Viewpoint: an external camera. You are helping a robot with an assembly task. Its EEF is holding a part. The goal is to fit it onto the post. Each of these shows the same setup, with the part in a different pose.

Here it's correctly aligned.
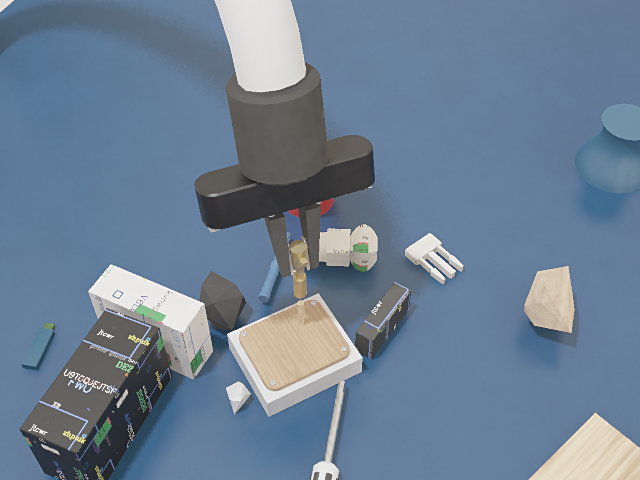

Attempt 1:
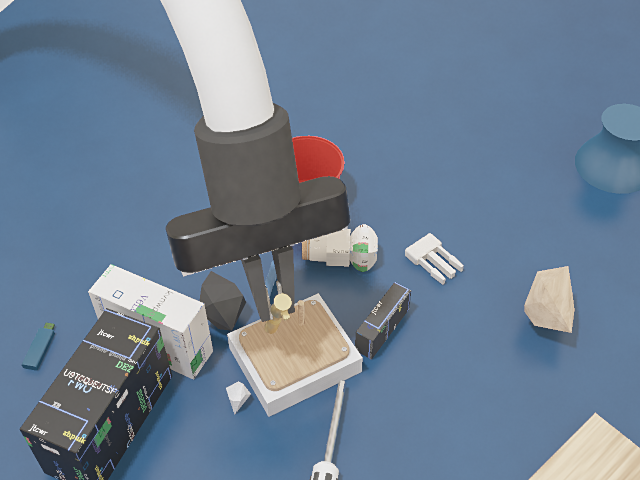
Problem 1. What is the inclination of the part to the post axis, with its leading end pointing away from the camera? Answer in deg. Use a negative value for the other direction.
16
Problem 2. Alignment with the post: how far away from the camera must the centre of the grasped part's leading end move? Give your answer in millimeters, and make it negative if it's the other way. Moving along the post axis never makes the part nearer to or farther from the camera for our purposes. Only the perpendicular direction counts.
22.5
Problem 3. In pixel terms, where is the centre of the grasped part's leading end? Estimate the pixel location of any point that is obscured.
x=270, y=327
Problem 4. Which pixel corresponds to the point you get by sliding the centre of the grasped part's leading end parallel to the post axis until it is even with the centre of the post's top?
x=270, y=329
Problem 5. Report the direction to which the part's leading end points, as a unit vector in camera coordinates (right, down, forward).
[-0.20, 0.41, 0.89]

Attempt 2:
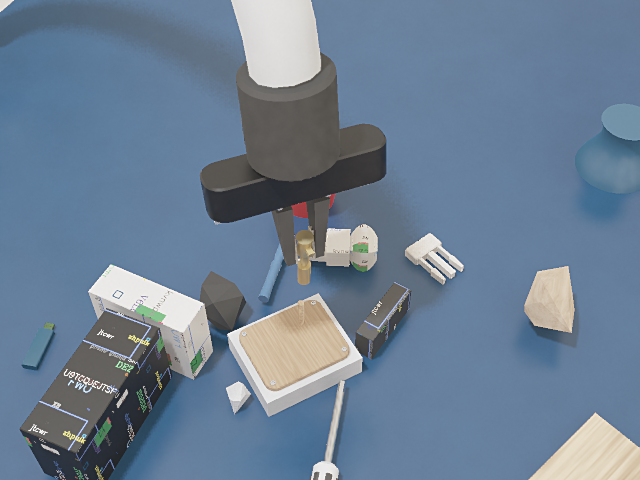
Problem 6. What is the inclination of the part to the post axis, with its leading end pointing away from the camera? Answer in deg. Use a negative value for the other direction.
6
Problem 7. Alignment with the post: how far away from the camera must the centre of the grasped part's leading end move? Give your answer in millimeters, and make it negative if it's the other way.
2.1
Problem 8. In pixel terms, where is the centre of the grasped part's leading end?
x=303, y=279
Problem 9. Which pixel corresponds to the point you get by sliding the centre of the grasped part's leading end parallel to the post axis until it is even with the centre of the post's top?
x=304, y=305
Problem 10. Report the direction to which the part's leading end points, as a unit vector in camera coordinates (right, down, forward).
[-0.03, 0.56, 0.83]

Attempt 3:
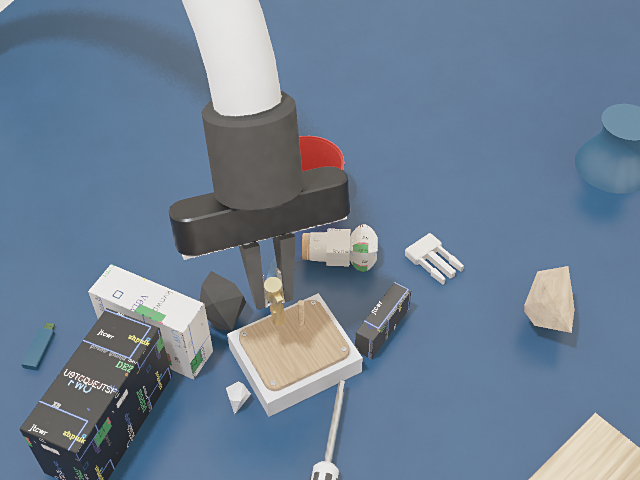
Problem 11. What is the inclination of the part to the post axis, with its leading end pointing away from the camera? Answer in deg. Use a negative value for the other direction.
8
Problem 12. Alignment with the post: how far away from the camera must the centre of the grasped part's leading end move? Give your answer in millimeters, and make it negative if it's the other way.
16.1
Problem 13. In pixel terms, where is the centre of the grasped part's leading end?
x=278, y=320
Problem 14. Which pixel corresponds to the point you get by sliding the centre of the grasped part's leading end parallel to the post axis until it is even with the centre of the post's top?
x=278, y=321
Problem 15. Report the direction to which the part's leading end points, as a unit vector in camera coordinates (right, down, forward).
[0.04, 0.53, 0.85]

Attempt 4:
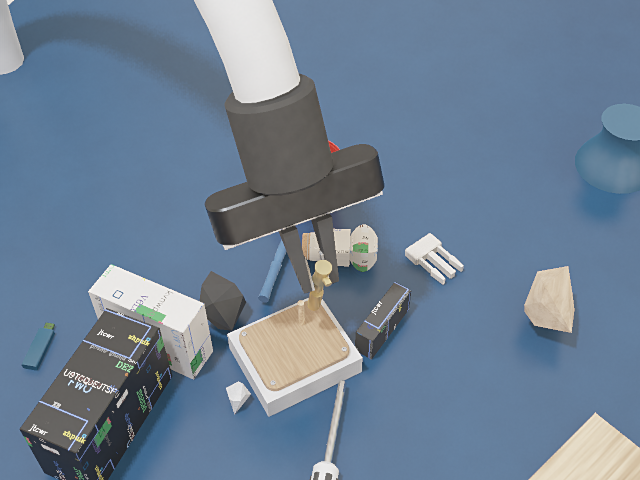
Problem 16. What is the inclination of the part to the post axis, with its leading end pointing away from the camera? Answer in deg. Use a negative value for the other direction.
7
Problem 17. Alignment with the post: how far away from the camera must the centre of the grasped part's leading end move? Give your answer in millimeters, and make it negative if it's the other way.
6.1
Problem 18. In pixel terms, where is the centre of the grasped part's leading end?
x=313, y=305
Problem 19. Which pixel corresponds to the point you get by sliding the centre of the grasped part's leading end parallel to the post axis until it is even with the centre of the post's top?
x=313, y=308
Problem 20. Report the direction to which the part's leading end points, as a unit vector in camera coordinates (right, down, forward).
[-0.13, 0.55, 0.83]

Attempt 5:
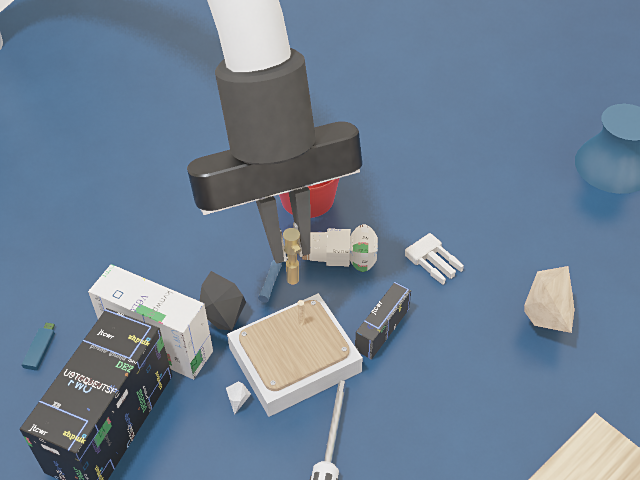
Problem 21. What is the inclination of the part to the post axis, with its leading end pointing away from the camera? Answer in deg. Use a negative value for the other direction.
1
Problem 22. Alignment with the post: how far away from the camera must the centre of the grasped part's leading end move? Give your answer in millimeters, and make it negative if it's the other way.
-19.3
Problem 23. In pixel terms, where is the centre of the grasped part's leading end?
x=292, y=279
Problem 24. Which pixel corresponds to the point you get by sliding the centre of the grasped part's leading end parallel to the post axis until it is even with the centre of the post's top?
x=293, y=283
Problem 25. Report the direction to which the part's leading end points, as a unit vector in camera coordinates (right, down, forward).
[0.00, 0.63, 0.78]
